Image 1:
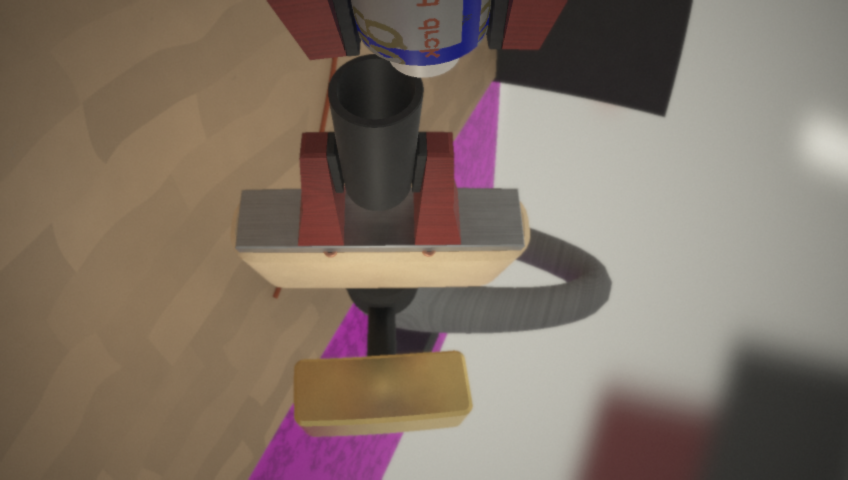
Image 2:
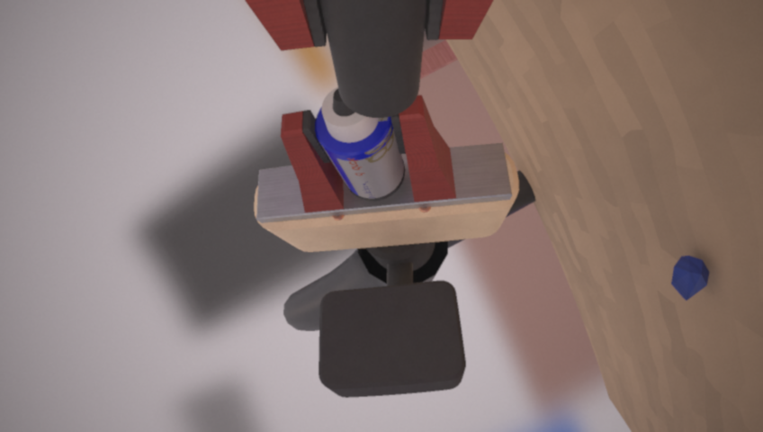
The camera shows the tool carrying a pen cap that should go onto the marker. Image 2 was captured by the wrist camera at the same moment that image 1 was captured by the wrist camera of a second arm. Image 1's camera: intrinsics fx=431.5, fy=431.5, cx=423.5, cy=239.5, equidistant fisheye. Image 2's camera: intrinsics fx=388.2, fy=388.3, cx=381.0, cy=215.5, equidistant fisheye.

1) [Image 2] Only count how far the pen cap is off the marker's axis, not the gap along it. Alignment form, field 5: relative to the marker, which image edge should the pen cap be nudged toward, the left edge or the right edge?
Left edge

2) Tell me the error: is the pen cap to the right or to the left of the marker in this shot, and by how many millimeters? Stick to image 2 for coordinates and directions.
To the right, 9.3 millimeters

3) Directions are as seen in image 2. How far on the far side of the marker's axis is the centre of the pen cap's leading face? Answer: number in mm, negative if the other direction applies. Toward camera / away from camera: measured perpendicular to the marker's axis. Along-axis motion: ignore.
-3.6

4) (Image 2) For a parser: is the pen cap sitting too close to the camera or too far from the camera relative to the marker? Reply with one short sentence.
It is too close to the camera.

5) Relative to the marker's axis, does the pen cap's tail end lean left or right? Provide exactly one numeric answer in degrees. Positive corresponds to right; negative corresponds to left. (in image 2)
7

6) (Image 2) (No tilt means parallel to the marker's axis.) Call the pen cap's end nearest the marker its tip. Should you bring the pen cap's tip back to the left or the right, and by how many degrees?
The right, 7°
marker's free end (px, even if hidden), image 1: [425, 68]
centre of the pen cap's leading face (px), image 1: [375, 87]
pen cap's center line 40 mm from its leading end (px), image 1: [377, 177]
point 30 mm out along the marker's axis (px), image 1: [428, 147]
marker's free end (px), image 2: [341, 94]
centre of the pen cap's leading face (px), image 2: [379, 85]
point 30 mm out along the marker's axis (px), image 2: [305, 9]
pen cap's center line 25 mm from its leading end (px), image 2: [374, 7]
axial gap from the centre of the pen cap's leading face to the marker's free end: 3.4 mm
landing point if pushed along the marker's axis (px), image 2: [381, 93]
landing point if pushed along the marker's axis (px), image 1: [373, 76]
